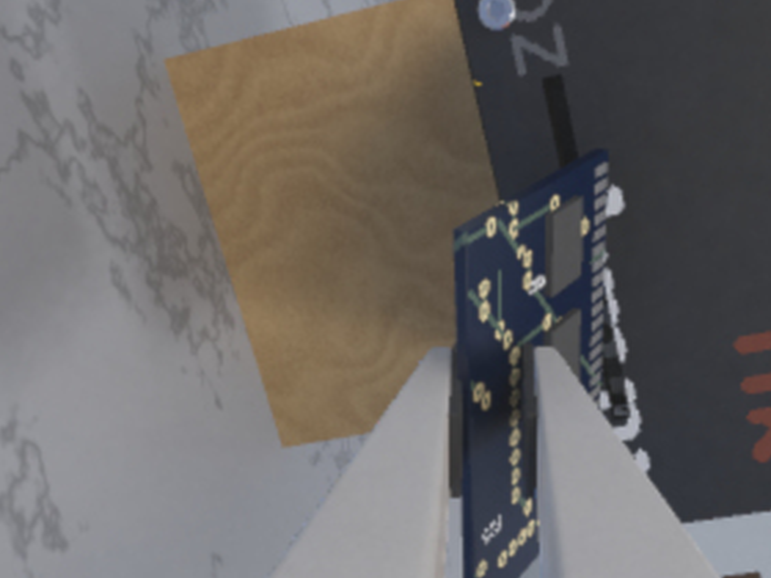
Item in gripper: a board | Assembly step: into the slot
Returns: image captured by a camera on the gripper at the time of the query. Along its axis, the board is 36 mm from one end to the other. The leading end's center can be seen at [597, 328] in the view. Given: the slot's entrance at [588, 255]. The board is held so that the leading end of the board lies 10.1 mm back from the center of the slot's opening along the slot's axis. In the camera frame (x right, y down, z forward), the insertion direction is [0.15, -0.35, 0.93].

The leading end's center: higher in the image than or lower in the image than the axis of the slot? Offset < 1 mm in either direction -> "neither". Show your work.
Leading end at [597, 328], slot at [588, 255]
Gap along the axis ≈ 10.1 mm
Pushed straight in, it lands at [602, 308]
Its miss has a component of 52.9 px down in the image
Scale that way ≈ 7.06 px/mm
Offset = 52.9 / 7.06 = 7.5 mm
Answer: lower
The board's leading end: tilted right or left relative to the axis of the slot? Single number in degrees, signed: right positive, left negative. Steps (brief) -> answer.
Leading end at [597, 328]
30 mm back along its center line: [492, 421]
If it were straight, that would be at [578, 405]
The difference has a component of 87.9 px left
At about 9.08 px/mm, that's 87.9 / 9.08 = 9.7 mm
Its back end leans asin(9.7 / 30) = 19° that way, so its leading end points right
Answer: 19
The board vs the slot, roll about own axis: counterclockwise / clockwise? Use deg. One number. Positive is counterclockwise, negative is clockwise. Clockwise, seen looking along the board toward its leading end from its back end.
-14
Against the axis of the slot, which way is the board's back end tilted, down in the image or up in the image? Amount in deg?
6° down
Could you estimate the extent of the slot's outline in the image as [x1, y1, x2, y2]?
[541, 73, 631, 420]
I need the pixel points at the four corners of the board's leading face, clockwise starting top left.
[596, 151], [608, 152], [598, 484], [587, 481]
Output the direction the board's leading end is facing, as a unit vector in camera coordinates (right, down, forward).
[0.46, -0.40, 0.79]
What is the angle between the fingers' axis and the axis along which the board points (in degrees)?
27
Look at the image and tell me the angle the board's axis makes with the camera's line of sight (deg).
31
